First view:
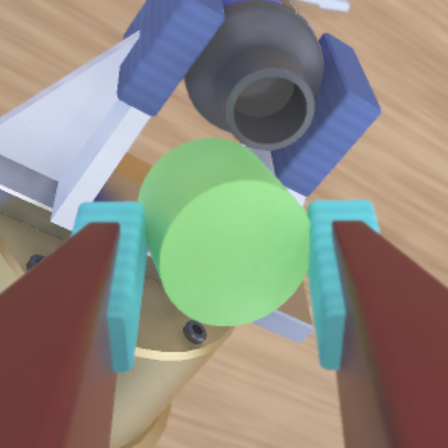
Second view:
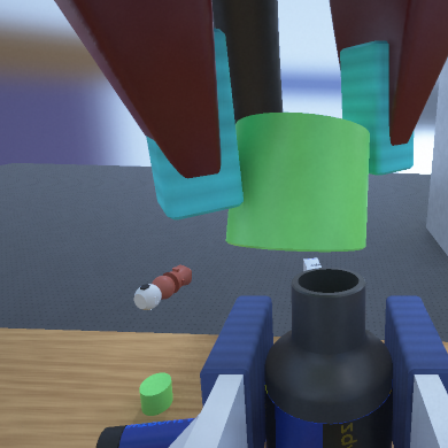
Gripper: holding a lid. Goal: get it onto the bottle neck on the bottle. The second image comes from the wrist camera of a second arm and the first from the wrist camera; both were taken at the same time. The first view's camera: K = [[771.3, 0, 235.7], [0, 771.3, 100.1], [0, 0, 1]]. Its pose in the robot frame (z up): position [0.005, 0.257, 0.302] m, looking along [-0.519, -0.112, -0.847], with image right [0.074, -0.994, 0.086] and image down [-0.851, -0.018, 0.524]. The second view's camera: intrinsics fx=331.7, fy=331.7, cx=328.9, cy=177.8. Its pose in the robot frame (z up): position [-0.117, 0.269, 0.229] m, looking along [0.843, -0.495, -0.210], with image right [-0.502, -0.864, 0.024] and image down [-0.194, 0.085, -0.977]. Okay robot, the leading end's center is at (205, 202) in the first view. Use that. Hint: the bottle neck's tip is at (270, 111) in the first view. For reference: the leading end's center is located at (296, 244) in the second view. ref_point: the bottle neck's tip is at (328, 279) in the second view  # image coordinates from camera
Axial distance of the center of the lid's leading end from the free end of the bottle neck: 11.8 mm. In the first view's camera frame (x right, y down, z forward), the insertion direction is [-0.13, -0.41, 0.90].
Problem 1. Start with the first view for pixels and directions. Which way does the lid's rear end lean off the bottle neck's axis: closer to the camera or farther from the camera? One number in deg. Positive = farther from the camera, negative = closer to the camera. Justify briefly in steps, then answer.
Leading end at (205, 202)
10 mm back along its center line: (222, 229)
If it were straight, that would be at (212, 239)
The difference has a component of 5.4 px closer to the camera
At about 5.72 px/mm, that's 5.4 / 5.72 = 0.9 mm
Its rear end leans asin(0.9 / 10) = 5° that way, so its leading end points farther from the camera
So: -5

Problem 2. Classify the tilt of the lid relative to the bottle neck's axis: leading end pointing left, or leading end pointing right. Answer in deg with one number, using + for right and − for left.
-11

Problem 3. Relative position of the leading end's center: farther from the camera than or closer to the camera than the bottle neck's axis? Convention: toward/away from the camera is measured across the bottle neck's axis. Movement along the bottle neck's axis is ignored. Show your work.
The first view: leading end at (205, 202), bottle neck at (270, 111)
The second view: leading end at (296, 244), bottle neck at (328, 279)
Let g be the gap along the axis, d the offset away from the first view's camera, and s the offset to the right in the first view
s ≈ -14.2 mm
In the first view it looks 9.5 mm out along the axis: 0.46 g + 0.88 d + 0.11 s = 9.5
In the second view it looks 5.4 mm out along the axis: 0.93 g - 0.25 d + 0.27 s = 5.4
Solving: g = 11.7 mm, d = 6.5 mm
So: Farther

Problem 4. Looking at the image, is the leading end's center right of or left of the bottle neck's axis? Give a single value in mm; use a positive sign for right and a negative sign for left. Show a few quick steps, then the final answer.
Leading end at (205, 202), bottle neck at (270, 111)
Gap along the axis ≈ 11.8 mm
Pushed straight on, it lands at (198, 165)
Its miss has a component of 84.1 px left
Scale that way ≈ 5.91 px/mm
Offset = 84.1 / 5.91 = 14.2 mm
So: -14.2
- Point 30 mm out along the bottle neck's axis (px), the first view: (309, 207)
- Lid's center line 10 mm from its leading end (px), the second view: (300, 181)
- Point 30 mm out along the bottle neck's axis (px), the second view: (327, 133)
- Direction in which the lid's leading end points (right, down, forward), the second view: [-0.05, 0.99, -0.12]
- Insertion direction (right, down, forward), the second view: [0.00, 1.00, 0.08]
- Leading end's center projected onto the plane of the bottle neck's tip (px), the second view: (297, 315)
